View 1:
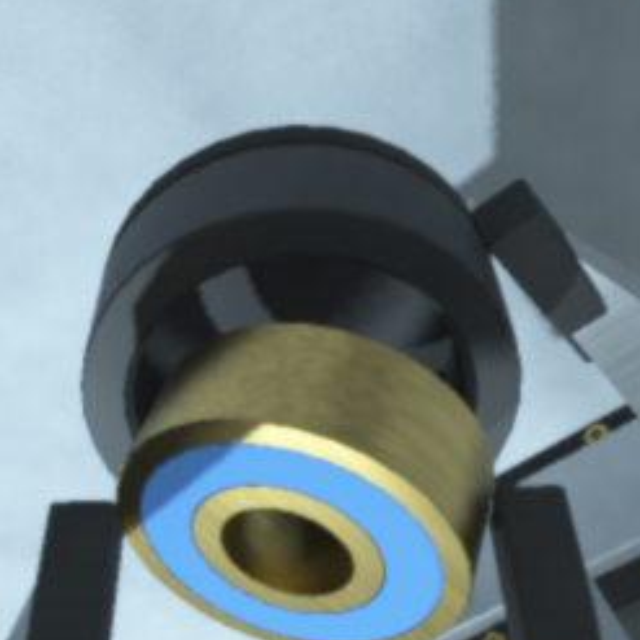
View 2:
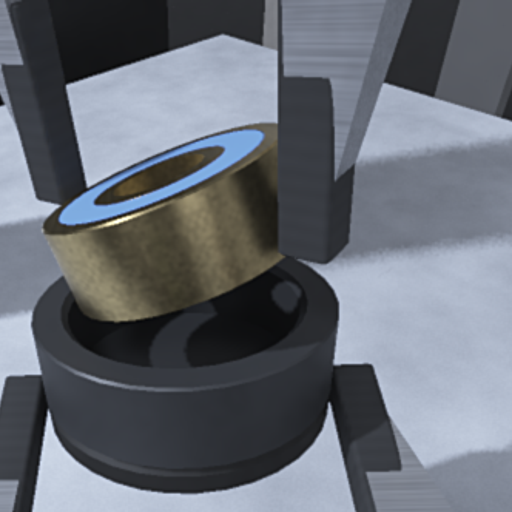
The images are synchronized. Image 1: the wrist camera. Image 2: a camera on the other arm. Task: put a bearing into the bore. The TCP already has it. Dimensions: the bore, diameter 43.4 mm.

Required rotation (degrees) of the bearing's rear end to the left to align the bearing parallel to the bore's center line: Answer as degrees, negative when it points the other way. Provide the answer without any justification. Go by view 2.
-18
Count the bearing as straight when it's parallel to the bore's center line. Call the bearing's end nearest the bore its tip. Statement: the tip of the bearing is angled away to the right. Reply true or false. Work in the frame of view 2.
true
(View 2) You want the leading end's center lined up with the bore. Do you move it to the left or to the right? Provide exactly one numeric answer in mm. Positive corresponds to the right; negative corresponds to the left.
-2
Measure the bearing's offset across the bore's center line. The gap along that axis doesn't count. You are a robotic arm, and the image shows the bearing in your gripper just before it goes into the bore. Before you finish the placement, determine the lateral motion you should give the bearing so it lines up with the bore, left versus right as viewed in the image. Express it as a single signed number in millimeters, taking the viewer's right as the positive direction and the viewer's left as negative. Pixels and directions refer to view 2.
-2 mm
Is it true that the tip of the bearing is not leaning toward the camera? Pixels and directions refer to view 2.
No
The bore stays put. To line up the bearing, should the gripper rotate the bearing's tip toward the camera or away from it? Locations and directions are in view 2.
Rotate the tip 5° away from the camera.
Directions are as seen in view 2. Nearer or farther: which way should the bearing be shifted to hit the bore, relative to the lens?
Farther
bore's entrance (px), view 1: (299, 410)
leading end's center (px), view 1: (320, 458)
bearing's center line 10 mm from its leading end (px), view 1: (298, 519)
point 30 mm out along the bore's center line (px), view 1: (304, 581)
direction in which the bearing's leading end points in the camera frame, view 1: [0.30, -0.75, 0.59]
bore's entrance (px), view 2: (181, 299)
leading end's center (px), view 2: (189, 257)
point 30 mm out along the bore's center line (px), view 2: (173, 132)
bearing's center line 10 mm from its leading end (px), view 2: (169, 204)
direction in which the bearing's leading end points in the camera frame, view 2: [0.37, 0.82, 0.45]
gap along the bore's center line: 9 mm
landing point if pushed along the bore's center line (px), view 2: (190, 303)
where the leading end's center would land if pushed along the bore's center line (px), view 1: (318, 412)
